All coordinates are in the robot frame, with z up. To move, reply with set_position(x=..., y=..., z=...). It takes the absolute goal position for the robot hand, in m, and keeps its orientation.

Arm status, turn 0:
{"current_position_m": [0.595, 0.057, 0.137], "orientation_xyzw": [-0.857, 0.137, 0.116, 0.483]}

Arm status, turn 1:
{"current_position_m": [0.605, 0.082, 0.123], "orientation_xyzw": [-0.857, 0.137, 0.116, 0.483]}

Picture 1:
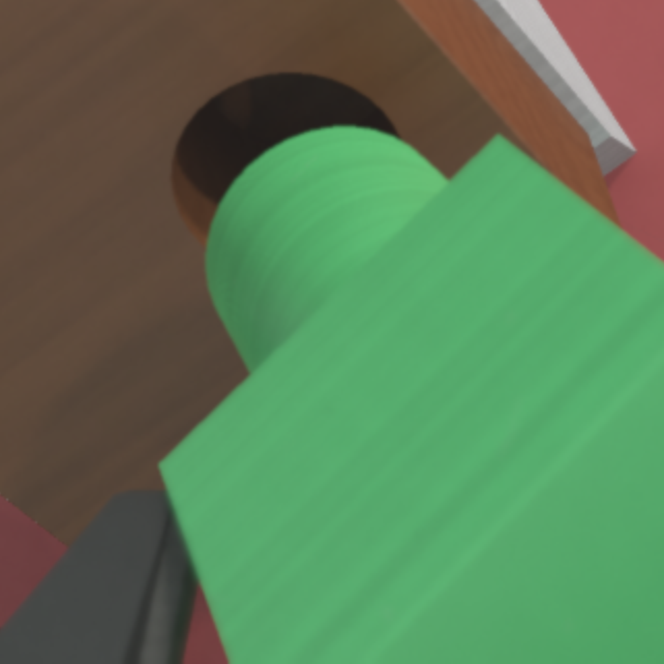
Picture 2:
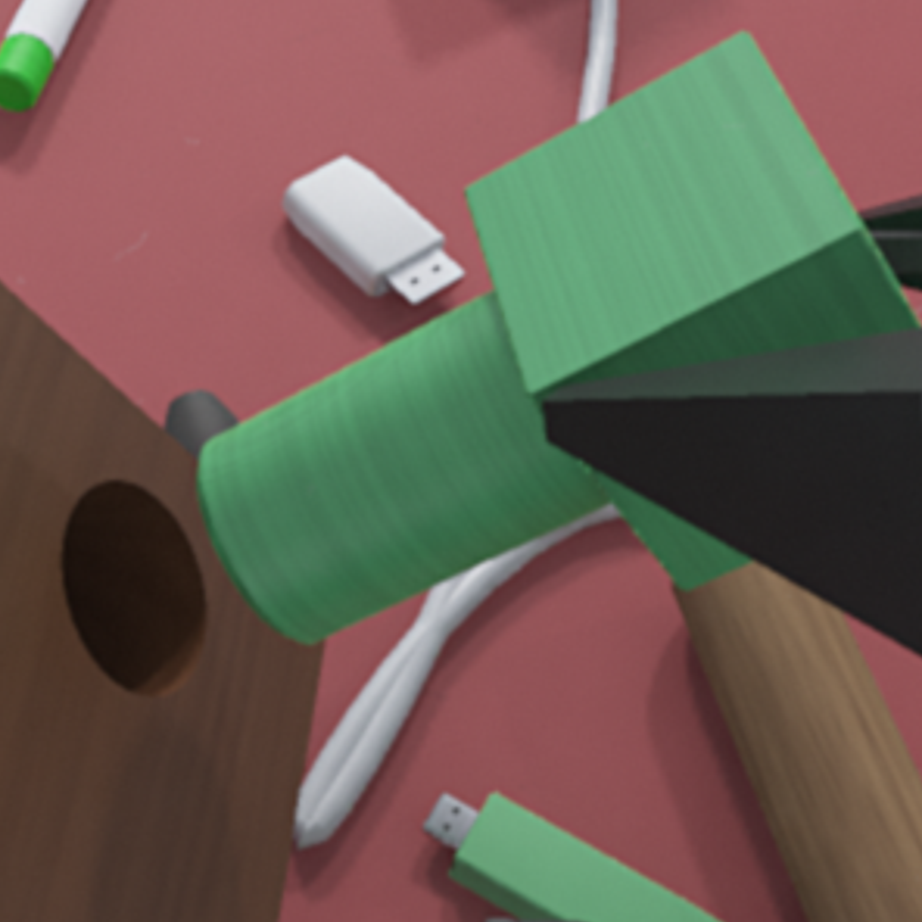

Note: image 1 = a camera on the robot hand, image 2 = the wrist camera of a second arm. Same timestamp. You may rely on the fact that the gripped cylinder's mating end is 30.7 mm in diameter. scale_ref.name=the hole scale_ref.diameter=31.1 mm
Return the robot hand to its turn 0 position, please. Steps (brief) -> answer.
Now at [0.605, 0.082, 0.123]
Move by [-0.010, -0.025, 0.014]
x: 0.605 - 0.010 = 0.595
y: 0.082 - 0.025 = 0.057
z: 0.123 + 0.014 = 0.137
Answer: set_position(x=0.595, y=0.057, z=0.137)
